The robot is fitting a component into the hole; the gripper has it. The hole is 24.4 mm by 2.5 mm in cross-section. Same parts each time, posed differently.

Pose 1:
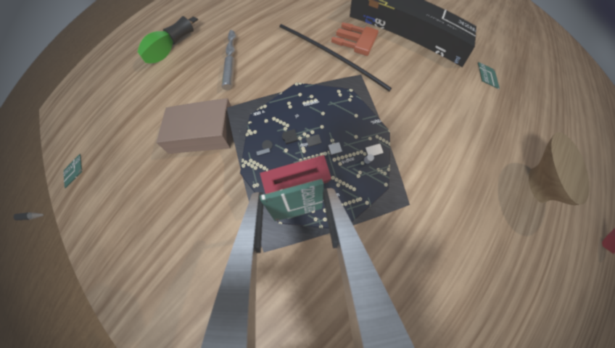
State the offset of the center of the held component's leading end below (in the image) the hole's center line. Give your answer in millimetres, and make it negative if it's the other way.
20

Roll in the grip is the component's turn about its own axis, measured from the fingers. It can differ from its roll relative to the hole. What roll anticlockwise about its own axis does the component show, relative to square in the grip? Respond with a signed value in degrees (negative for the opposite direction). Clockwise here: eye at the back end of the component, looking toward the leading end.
11

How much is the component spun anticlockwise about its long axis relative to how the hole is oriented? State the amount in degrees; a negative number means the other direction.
-1

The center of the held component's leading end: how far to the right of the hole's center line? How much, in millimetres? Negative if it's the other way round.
1

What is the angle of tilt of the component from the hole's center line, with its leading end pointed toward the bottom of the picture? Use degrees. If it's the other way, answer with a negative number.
15

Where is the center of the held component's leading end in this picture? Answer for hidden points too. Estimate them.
(297, 213)

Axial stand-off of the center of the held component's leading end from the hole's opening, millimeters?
Hard to tell from nearly end-on: probably 0 to 13 mm. A look from the side would help.

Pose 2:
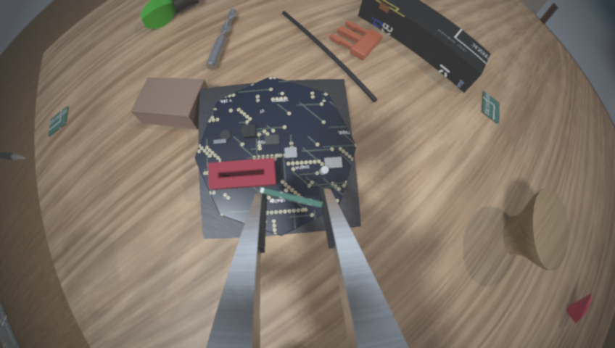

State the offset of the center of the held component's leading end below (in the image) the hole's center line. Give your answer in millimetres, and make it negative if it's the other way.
13

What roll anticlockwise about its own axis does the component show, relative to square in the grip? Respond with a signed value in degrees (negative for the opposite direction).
-17

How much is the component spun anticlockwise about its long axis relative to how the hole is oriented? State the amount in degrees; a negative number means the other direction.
-18

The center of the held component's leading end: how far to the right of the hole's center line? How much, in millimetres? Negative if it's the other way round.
26

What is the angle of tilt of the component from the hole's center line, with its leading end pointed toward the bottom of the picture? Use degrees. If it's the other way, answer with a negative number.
1

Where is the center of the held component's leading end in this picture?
(291, 198)

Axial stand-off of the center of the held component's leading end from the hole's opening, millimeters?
Hard to tell from nearly end-on: probably 0 to 9 mm. A look from the side would help.

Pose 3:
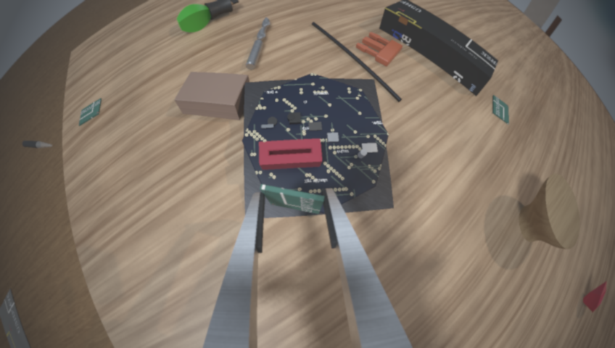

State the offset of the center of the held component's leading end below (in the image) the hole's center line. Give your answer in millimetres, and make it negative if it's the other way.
32

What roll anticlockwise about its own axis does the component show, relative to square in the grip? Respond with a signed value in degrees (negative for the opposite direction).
-15

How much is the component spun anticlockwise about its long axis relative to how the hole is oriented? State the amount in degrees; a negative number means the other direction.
-15

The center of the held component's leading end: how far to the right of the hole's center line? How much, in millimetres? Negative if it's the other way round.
3

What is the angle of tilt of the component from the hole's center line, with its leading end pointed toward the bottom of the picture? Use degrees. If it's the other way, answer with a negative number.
7

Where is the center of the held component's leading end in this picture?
(295, 207)

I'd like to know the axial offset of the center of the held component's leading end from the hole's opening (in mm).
13
